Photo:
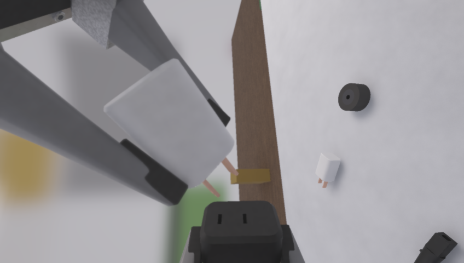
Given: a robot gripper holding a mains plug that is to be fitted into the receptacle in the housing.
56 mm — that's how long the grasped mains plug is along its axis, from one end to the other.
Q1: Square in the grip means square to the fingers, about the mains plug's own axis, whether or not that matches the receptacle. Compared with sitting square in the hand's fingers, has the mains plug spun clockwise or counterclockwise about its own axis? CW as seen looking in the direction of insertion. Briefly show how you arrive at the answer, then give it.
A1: Across its leading end, its midline runs from (215, 195) to (235, 172)
Square in the fingers, that would run from (218, 196) to (231, 171)
So it's rolled about 22° clockwise
=> clockwise
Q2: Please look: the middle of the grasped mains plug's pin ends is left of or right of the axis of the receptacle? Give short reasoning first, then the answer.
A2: Leading end at (225, 183), receptacle at (232, 218)
Gap along the axis ≈ 21.3 mm
Pushed straight in, it lands at (226, 220)
Its miss has a component of 5.5 px left
Scale that way ≈ 1.99 px/mm
Offset = 5.5 / 1.99 = 2.8 mm
=> left
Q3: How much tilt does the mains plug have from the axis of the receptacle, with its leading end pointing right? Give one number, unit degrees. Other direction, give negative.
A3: 29
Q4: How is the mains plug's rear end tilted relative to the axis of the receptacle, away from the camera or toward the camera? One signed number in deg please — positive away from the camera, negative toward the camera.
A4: -14
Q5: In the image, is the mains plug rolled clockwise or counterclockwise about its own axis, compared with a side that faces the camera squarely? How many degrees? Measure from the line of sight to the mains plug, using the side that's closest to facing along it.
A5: 11° counterclockwise
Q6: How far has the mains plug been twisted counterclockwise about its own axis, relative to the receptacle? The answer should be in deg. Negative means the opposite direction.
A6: 37
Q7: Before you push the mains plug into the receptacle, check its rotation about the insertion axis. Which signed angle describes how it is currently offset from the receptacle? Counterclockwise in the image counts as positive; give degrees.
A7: +37°
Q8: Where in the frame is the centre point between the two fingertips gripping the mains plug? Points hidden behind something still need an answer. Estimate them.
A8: (205, 156)
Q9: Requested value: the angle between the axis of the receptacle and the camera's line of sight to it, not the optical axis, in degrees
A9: 48
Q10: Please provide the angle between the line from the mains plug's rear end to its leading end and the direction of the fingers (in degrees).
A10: 18
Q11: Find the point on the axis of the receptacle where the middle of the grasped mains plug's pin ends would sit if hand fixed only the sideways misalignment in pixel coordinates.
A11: (231, 182)
